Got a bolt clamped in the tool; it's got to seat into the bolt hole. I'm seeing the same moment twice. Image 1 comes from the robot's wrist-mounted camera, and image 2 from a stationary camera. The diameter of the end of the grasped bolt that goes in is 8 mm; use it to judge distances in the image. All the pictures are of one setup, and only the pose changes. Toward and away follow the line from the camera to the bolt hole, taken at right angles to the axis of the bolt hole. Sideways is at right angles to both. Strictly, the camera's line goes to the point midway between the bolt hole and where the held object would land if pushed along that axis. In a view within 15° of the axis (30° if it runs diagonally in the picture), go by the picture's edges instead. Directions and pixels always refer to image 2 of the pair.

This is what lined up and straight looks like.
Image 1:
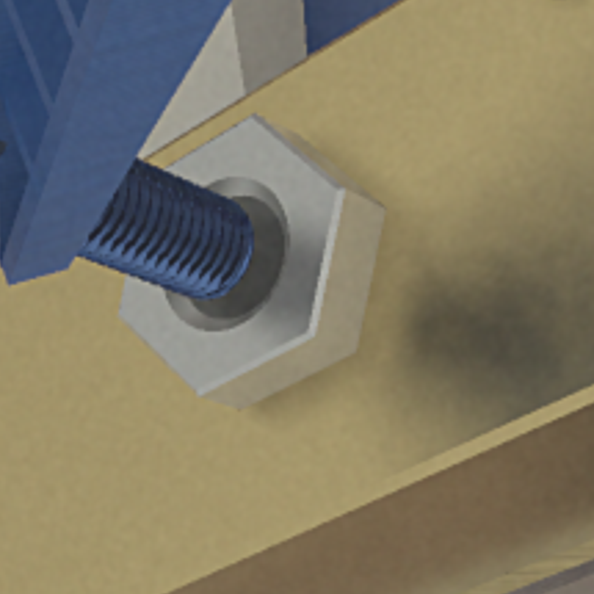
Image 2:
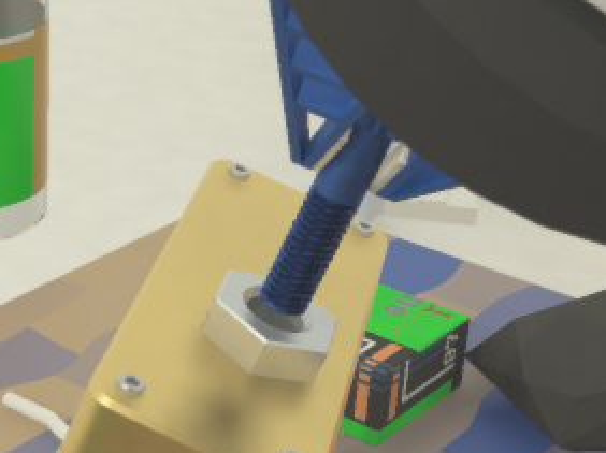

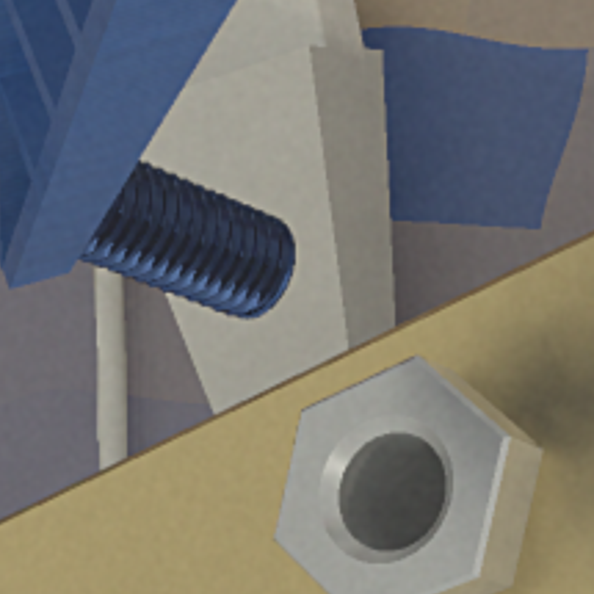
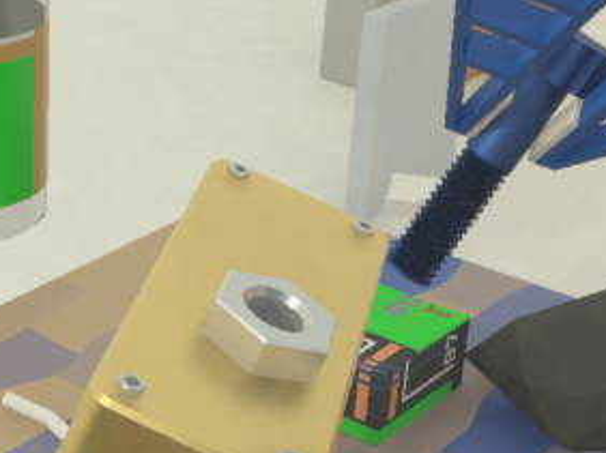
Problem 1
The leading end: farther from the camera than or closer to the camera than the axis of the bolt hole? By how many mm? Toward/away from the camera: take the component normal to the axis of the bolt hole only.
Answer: closer, 0.9 mm
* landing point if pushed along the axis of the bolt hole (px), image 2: (361, 354)

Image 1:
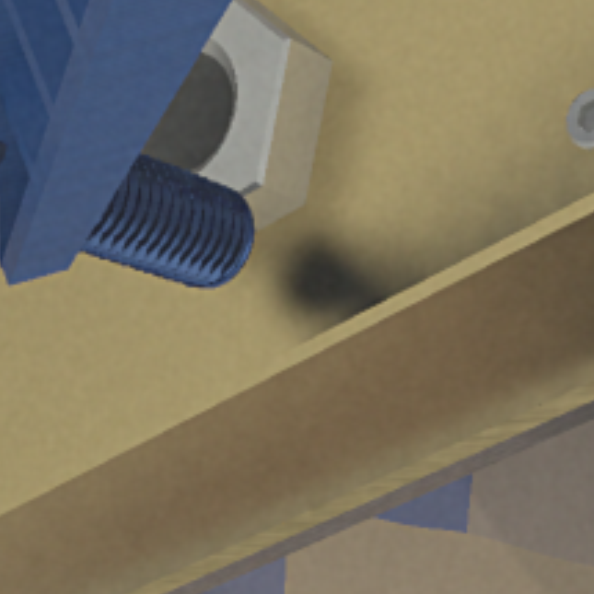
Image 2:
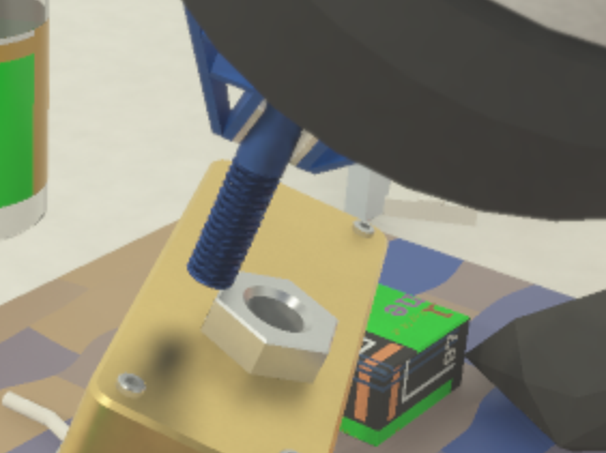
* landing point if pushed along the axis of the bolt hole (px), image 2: (208, 278)

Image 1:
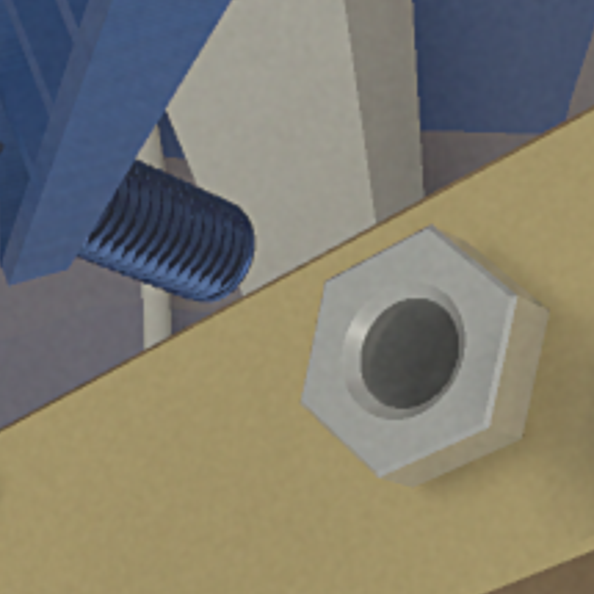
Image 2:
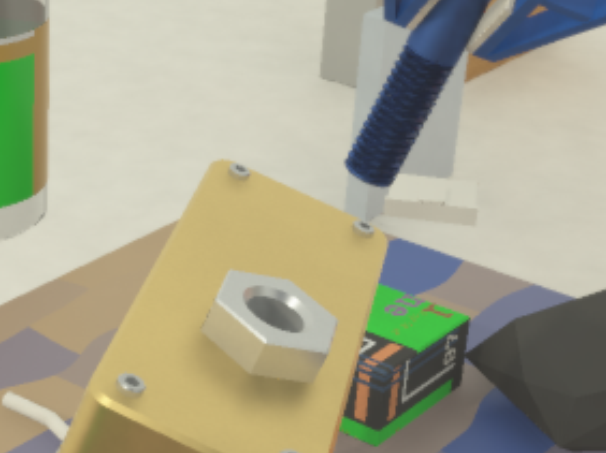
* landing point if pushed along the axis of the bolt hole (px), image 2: (295, 315)
